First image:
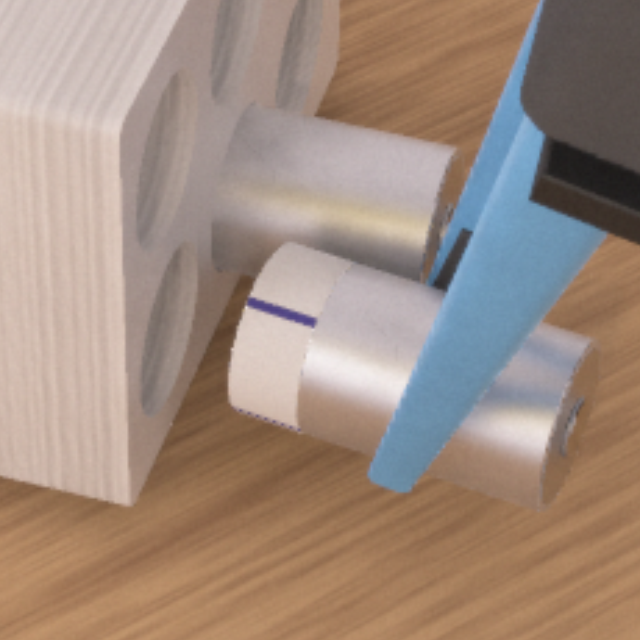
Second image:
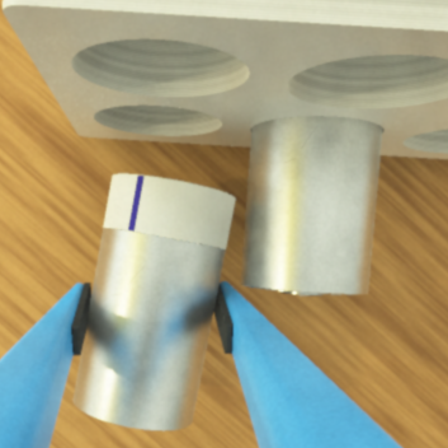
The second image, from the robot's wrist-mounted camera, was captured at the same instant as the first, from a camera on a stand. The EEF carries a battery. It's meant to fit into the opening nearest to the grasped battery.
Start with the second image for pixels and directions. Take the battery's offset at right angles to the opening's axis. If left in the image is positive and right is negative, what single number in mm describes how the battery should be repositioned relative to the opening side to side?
+5.3 mm
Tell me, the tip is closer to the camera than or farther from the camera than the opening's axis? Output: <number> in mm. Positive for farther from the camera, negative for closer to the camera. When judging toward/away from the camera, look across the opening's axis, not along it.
-0.6
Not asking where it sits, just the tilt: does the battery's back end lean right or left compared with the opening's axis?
left
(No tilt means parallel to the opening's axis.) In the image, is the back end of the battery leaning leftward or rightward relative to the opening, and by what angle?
Leftward, 7°
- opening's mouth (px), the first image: (169, 328)
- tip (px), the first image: (263, 326)
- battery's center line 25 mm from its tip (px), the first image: (388, 366)
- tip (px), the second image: (173, 186)
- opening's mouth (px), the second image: (157, 122)
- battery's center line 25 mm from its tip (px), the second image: (156, 280)
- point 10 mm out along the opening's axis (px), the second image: (155, 160)
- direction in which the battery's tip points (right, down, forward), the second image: [0.18, -0.98, -0.08]
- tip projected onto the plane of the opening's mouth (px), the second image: (178, 122)
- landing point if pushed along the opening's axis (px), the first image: (178, 307)
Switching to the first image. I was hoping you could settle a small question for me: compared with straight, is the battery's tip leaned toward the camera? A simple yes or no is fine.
No
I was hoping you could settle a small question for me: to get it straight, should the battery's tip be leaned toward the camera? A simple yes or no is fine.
Yes
